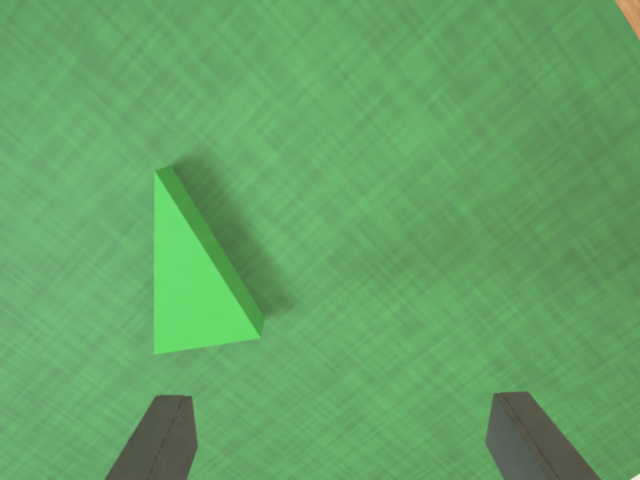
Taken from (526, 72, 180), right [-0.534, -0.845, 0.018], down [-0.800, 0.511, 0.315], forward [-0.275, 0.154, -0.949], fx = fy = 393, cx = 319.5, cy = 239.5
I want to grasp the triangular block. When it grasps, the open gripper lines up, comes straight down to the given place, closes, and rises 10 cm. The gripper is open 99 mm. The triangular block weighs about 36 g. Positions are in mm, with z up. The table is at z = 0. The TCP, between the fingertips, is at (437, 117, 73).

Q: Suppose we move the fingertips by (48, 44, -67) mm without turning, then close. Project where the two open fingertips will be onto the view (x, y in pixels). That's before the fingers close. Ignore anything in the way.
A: (99, 289) and (305, 288)

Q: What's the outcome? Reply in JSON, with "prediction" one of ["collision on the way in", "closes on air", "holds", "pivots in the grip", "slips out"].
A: {"prediction": "holds"}

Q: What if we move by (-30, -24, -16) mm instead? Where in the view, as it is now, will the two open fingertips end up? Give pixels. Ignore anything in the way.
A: (306, 415) and (561, 412)

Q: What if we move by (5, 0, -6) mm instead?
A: (192, 398) and (475, 395)
